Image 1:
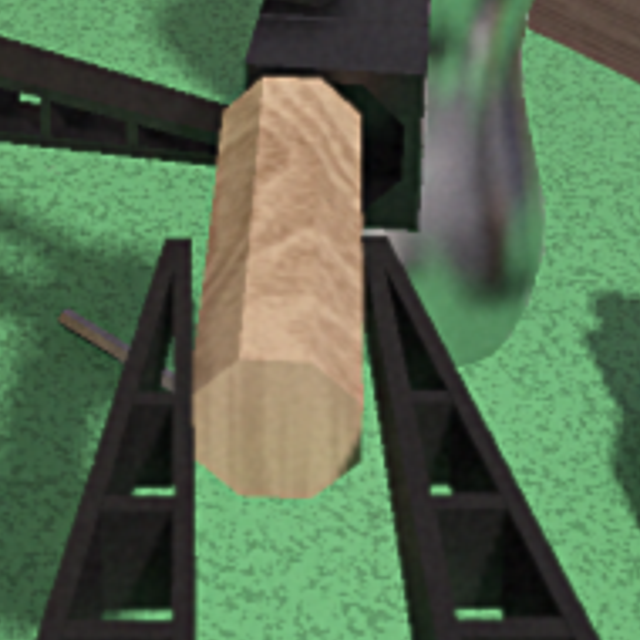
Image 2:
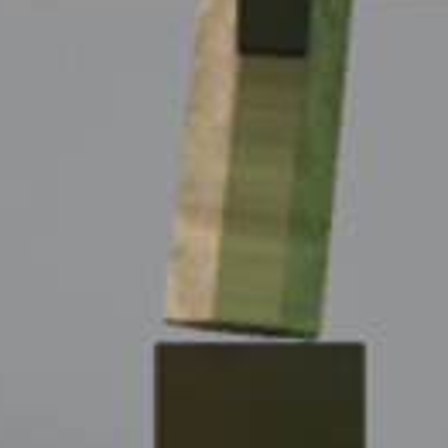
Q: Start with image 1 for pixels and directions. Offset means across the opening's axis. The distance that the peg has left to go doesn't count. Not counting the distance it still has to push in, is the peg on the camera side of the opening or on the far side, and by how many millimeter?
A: On the camera side, 1 mm.
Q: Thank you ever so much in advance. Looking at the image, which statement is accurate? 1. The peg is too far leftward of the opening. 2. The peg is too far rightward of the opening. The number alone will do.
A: 1
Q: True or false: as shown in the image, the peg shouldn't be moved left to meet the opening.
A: True
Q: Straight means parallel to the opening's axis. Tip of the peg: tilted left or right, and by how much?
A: Left by 5°
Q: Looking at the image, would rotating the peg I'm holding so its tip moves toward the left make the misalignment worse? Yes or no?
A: Yes
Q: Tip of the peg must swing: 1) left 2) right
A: 2
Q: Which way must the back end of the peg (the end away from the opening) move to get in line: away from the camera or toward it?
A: Toward it
